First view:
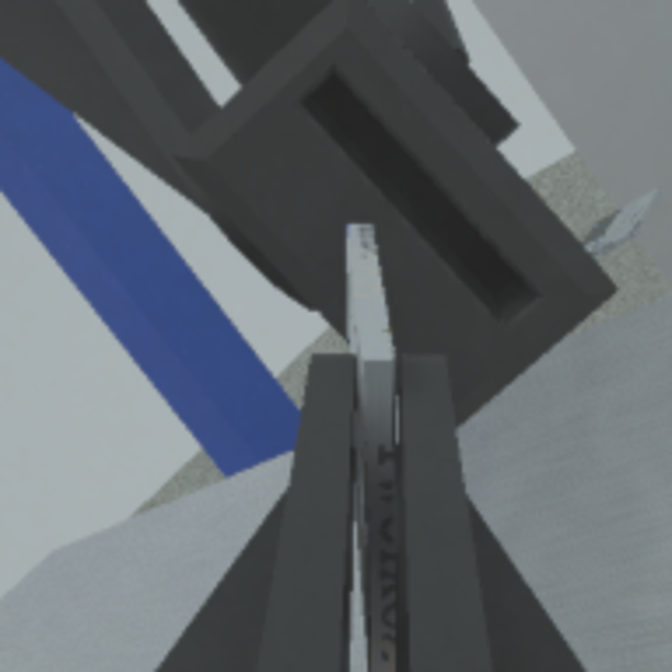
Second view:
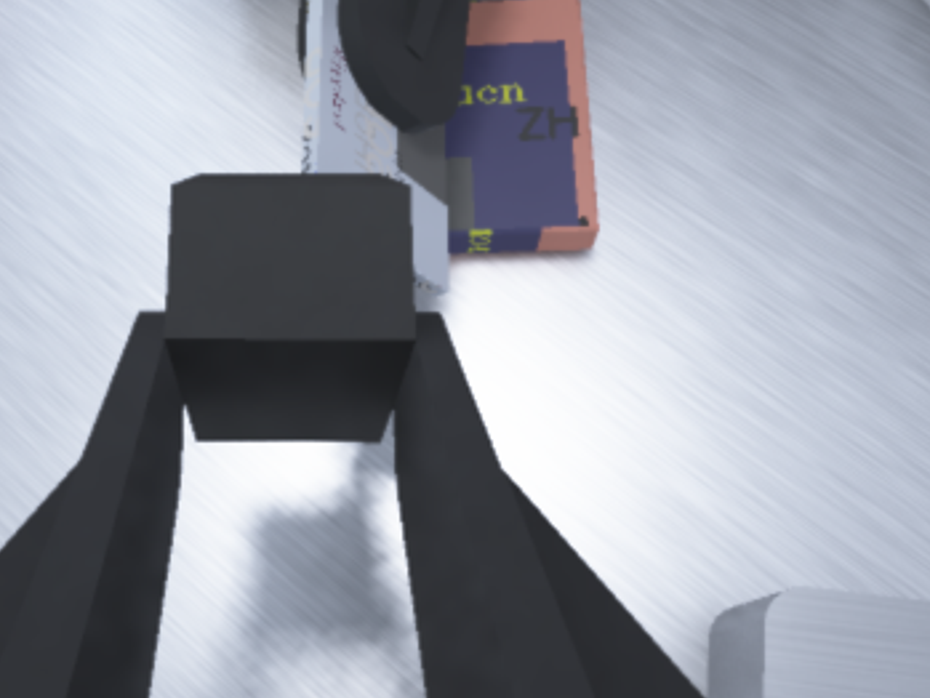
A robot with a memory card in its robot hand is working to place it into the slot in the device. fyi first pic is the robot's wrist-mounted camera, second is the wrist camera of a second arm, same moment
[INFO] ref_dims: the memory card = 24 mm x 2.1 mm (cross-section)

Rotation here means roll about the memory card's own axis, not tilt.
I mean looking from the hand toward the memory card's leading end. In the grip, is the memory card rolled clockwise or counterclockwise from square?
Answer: counterclockwise

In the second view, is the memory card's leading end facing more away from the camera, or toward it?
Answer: toward

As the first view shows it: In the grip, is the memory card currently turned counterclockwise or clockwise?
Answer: counterclockwise

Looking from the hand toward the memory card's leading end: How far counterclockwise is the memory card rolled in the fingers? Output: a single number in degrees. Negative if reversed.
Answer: +2
